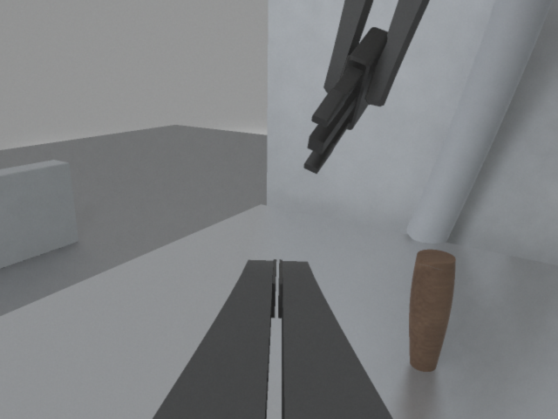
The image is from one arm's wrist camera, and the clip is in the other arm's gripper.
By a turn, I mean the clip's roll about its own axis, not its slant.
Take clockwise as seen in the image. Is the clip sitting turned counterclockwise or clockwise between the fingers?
Clockwise
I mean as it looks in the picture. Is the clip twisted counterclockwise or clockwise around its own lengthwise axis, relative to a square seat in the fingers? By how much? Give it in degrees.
Clockwise, 13°
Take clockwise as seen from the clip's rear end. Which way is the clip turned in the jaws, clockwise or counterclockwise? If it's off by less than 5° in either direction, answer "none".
Counterclockwise
